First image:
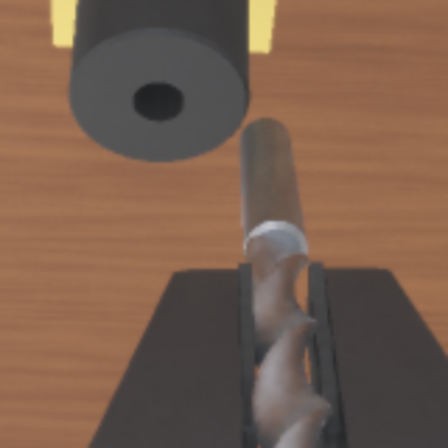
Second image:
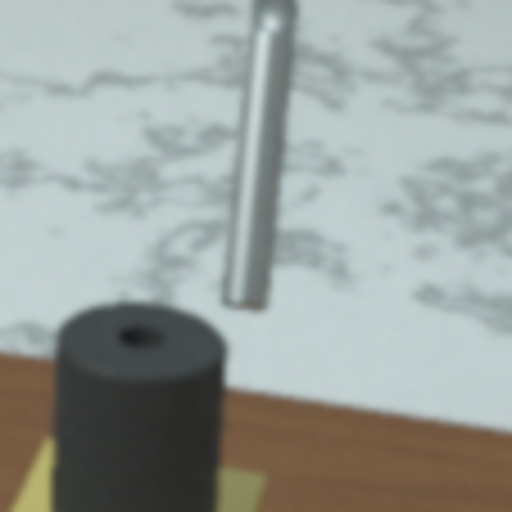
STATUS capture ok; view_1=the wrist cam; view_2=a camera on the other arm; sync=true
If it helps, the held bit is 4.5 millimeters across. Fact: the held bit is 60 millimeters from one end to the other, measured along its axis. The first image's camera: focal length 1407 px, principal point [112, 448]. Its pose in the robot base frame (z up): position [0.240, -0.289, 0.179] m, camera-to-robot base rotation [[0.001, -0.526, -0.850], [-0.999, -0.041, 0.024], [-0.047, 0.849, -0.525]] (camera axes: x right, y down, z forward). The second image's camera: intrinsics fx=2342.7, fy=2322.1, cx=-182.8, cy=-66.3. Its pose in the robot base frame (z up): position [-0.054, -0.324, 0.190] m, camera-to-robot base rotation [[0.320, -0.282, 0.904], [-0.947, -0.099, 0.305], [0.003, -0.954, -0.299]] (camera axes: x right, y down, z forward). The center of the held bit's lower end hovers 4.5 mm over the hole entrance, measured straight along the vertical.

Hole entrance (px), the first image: [158, 102]
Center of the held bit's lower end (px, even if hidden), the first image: [264, 141]
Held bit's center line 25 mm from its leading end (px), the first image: [275, 242]
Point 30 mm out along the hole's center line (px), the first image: [147, 375]
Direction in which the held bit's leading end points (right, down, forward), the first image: [0.06, -0.48, 0.87]
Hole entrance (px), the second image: [141, 337]
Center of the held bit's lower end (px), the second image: [244, 309]
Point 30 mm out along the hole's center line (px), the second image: [156, 46]
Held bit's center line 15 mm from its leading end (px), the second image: [260, 153]
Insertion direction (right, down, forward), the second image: [0.00, 0.95, 0.30]
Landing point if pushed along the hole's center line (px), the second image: [241, 352]
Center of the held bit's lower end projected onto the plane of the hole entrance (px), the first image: [264, 104]

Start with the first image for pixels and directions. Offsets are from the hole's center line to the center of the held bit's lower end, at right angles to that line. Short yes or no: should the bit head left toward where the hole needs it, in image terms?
Yes

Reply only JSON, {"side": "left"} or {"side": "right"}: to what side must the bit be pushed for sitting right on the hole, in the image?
{"side": "left"}

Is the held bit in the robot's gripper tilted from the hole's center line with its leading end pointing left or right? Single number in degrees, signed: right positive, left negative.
0

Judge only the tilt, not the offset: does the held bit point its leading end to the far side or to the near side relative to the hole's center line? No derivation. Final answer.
Far side

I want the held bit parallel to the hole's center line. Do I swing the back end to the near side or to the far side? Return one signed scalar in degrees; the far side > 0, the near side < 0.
29

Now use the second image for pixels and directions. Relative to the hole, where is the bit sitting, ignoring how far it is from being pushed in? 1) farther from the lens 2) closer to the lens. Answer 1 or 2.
2

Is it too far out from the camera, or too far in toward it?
Too far in toward the camera, 1 mm.
